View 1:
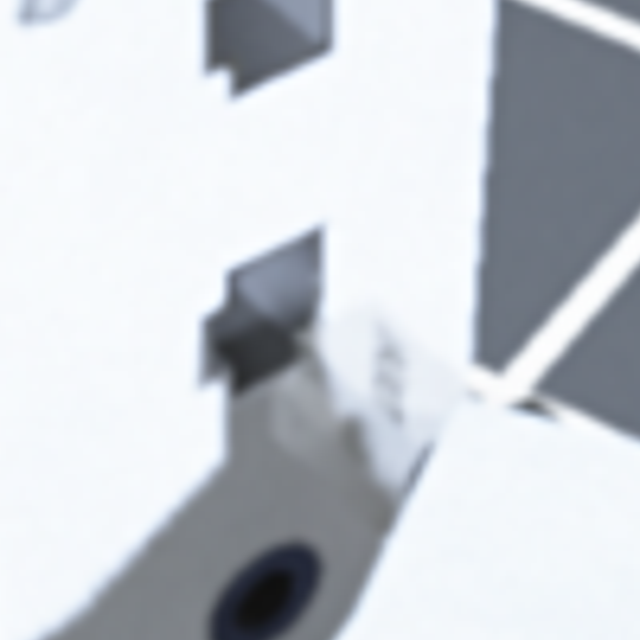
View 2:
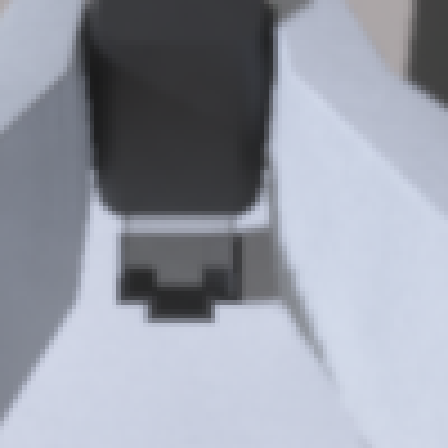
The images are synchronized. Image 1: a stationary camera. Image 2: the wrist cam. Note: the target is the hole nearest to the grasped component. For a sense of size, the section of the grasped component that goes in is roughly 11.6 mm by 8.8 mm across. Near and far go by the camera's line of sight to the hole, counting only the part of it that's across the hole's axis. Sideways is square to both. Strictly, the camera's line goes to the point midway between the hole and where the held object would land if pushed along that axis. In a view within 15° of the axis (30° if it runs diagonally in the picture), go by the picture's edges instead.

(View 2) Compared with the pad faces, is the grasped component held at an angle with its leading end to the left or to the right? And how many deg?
0°
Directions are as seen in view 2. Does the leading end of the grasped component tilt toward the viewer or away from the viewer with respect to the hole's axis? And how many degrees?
0°
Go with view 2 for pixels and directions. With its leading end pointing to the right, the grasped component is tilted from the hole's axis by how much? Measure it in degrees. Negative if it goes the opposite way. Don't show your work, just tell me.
0
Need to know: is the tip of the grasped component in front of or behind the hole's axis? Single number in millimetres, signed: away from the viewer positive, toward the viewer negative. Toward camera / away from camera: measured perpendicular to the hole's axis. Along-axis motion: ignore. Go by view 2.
-0.1
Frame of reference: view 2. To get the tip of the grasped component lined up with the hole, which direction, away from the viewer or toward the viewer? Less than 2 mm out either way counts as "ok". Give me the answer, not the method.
ok
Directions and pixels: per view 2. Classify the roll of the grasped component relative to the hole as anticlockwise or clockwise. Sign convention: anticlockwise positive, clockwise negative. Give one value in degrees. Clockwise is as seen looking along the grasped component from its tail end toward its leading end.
0
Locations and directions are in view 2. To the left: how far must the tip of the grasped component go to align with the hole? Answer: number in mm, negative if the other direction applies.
-0.1
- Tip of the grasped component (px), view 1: x=331, y=372
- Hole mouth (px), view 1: x=273, y=316
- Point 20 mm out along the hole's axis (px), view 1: x=452, y=484
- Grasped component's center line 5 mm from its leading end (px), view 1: x=376, y=414
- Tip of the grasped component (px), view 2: x=179, y=240
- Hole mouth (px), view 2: x=179, y=268
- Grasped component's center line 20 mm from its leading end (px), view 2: x=179, y=142
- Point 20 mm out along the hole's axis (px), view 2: x=180, y=177
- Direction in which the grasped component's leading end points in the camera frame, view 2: [0.00, 0.57, 0.82]
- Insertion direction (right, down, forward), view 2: [0.00, 0.57, 0.82]
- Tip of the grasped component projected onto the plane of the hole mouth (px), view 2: x=179, y=269
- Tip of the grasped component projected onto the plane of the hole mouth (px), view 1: x=271, y=316
